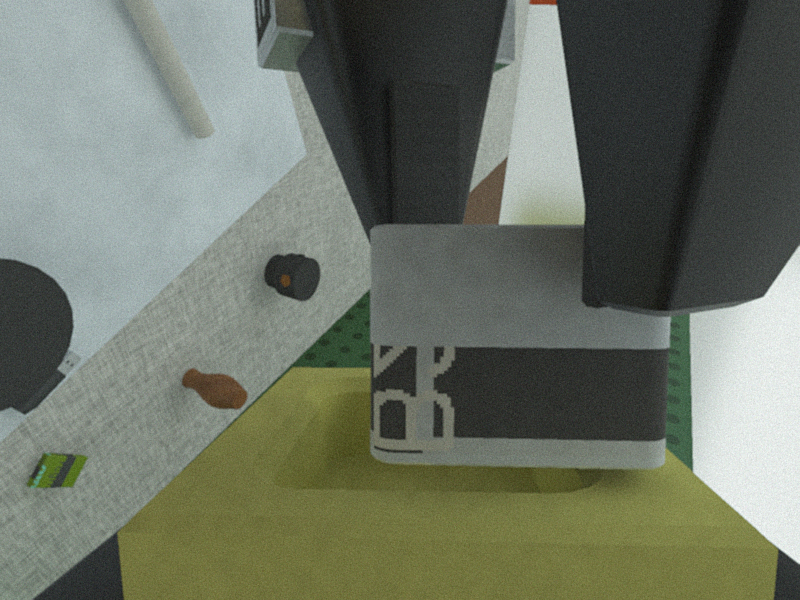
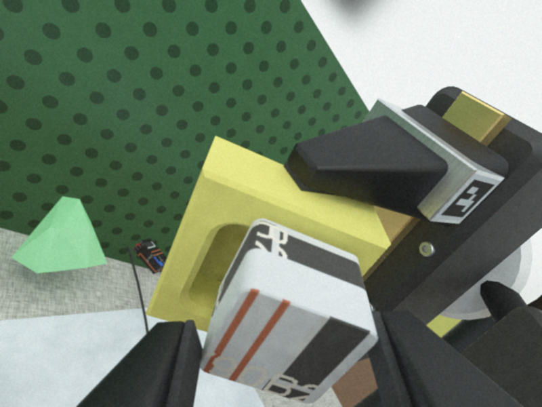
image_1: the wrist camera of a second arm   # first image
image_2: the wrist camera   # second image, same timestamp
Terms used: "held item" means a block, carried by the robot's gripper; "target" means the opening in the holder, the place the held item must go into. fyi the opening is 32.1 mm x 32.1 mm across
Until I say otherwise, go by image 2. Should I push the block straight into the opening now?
No. Tilt the block's rear end 3° right and 2° farther from the camera, pivoting on its leading end. Shift the block 7 mm left and 6 mm farther from the camera. Then guide it straight in.
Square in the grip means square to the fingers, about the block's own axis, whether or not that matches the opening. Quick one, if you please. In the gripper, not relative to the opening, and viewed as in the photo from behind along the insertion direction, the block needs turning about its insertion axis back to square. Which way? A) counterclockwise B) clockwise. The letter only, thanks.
A
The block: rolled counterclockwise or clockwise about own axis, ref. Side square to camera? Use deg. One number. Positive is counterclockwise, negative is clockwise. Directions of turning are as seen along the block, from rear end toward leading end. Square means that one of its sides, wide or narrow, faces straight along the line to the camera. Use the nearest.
-24
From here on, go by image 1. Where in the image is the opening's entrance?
(425, 417)
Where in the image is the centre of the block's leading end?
(495, 420)
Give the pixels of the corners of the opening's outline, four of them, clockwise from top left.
(329, 380), (526, 380), (596, 482), (259, 477)
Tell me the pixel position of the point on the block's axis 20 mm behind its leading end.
(498, 251)
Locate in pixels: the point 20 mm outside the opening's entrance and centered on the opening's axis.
(424, 261)
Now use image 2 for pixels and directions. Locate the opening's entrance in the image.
(257, 287)
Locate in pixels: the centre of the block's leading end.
(285, 275)
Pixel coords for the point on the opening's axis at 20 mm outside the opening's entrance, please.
(253, 359)
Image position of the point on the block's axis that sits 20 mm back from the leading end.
(283, 346)
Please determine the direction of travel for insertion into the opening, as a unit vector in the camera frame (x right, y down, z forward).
[0.01, -0.55, 0.83]
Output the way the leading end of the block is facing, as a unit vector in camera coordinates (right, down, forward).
[0.06, -0.51, 0.86]
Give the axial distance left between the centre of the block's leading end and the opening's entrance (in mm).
1 mm
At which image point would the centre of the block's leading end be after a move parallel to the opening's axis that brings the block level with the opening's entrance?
(285, 272)
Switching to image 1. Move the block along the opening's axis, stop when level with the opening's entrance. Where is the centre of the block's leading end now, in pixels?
(495, 430)
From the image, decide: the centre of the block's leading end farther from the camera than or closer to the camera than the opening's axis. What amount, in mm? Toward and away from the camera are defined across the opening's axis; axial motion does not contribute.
Closer, 3 mm
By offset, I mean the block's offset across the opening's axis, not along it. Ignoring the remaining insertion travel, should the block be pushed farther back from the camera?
Yes.
